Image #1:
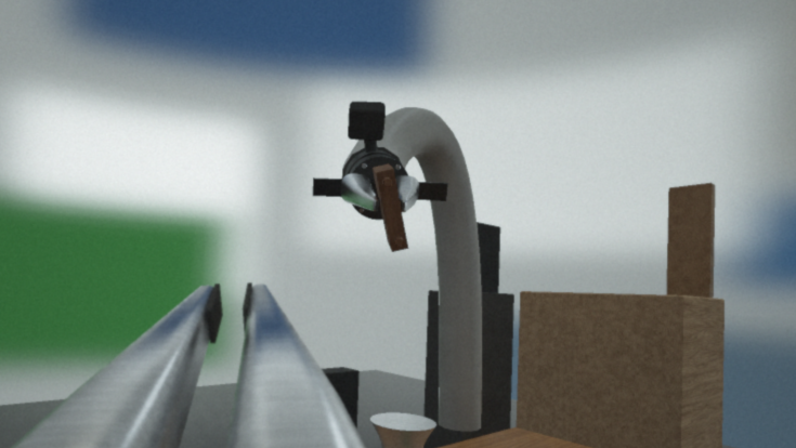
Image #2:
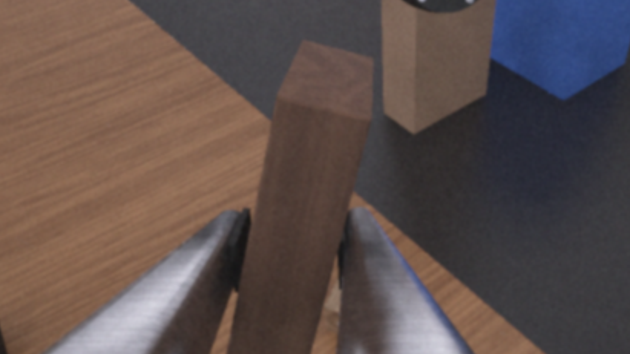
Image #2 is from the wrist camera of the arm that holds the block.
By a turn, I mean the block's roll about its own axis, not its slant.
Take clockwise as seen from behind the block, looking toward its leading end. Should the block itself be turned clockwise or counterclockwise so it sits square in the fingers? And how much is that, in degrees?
Counterclockwise, 15°
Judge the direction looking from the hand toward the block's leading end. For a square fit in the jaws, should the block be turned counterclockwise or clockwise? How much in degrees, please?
Counterclockwise, 15°
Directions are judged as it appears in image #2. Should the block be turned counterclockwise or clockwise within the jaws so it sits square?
Counterclockwise
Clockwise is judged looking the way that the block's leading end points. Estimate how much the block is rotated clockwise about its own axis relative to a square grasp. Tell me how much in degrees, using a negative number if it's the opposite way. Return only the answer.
15
